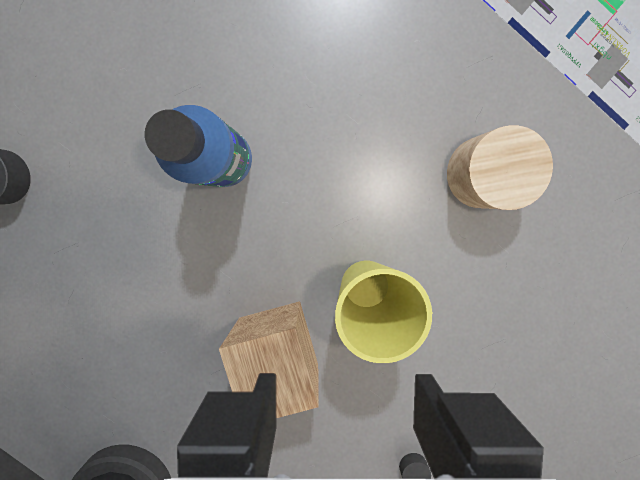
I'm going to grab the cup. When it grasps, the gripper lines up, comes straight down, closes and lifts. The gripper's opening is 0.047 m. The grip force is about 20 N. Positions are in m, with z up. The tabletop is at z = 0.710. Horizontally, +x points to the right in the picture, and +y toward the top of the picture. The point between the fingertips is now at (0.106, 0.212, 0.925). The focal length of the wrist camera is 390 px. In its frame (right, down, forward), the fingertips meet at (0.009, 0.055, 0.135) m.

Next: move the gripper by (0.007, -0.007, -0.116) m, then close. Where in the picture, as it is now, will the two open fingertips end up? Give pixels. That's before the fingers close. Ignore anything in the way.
(307, 317) and (380, 317)

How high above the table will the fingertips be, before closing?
0.099 m

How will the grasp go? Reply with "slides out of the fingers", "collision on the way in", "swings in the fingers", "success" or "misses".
misses

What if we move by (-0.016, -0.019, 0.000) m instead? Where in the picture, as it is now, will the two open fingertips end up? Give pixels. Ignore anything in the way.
(232, 452) and (367, 452)

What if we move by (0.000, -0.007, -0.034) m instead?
(285, 375) and (393, 375)

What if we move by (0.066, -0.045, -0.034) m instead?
(434, 457) and (539, 457)
